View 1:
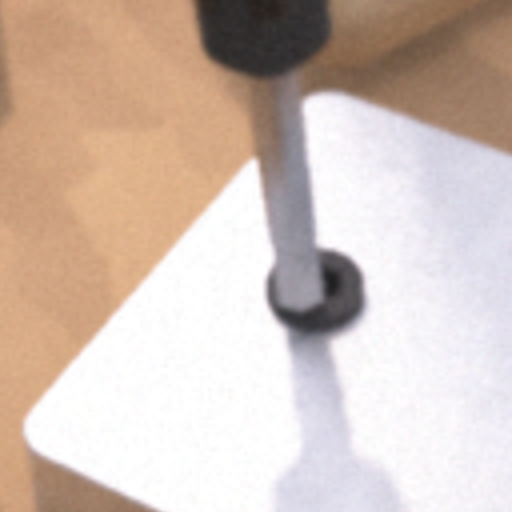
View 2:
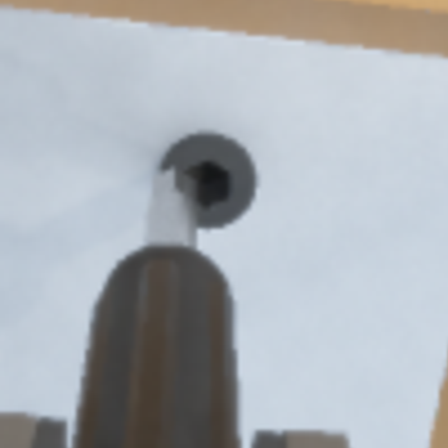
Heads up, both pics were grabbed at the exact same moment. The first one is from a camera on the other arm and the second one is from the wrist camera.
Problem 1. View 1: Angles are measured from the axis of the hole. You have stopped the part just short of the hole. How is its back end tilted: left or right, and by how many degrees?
Left, 6°
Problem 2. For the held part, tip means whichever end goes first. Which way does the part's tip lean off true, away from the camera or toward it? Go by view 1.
Toward
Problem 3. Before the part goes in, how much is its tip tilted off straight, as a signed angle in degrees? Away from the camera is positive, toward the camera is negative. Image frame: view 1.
-3°
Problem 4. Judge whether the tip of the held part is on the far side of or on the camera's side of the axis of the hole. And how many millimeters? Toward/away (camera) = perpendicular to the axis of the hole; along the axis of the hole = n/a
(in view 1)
Camera's side, 4.0 mm
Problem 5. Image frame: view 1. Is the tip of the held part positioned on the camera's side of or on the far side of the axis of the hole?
Camera's side
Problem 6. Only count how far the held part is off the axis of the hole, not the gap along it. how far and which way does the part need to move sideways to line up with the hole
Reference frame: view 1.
1.8 mm right
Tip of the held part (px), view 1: (300,296)
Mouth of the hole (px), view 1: (315,282)
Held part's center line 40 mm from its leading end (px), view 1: (265,31)
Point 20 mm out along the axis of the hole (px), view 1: (318,165)
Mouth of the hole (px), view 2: (207,185)
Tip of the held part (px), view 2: (173,189)
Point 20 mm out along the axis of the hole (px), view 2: (205,256)
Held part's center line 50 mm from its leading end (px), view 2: (164,343)
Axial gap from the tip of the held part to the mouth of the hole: 1.6 mm
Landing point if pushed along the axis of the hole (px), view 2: (173,183)
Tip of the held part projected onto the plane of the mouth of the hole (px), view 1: (300,304)
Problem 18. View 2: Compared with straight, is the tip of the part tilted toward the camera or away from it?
The tip is tilted 7° away from the camera.
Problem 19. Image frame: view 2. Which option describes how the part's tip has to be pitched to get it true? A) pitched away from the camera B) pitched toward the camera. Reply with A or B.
B
